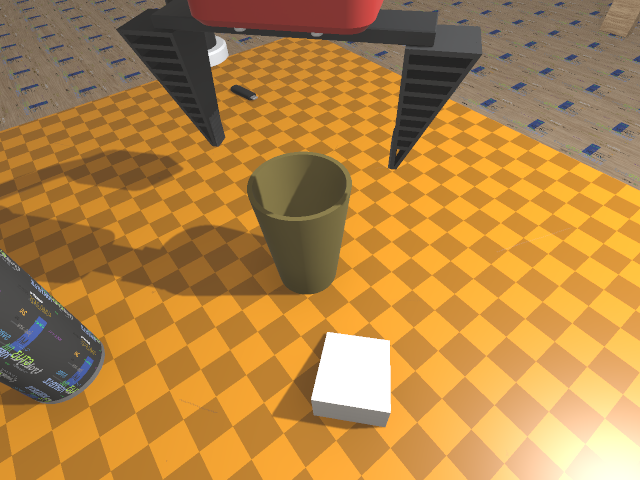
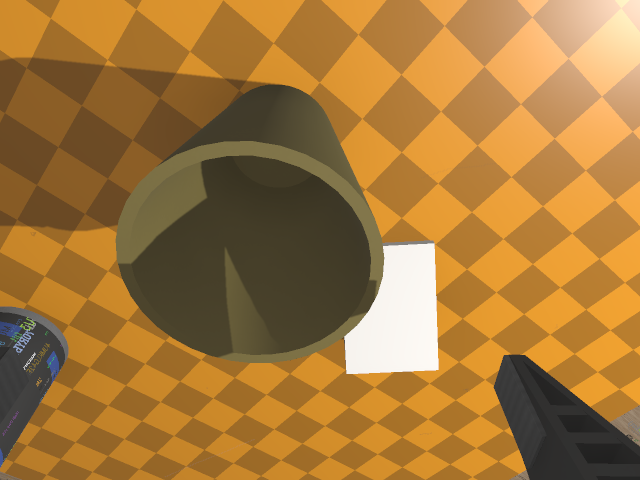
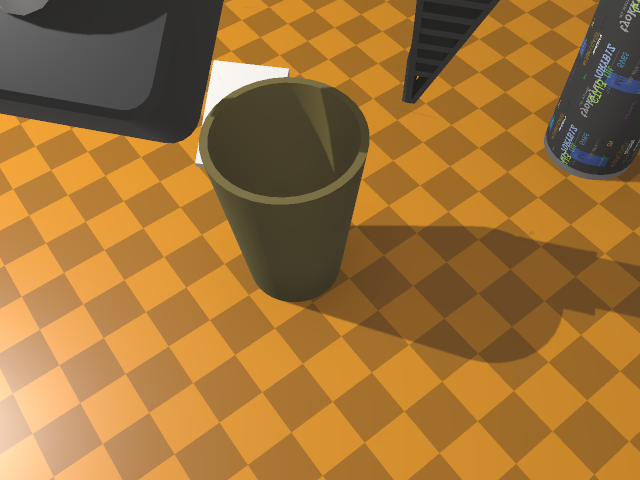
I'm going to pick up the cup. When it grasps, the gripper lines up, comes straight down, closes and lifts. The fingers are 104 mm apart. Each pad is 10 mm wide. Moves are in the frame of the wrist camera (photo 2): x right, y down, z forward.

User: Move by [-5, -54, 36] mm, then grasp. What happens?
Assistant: It's held firmly, and lifts cleanly.

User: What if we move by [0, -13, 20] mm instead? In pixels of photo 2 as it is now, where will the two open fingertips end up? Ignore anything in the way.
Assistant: [70, 294] and [467, 301]

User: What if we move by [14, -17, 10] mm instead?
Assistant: [108, 282] and [539, 290]

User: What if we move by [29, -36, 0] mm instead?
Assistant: [158, 199] and [630, 209]

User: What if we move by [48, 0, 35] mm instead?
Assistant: [264, 332] and [615, 337]
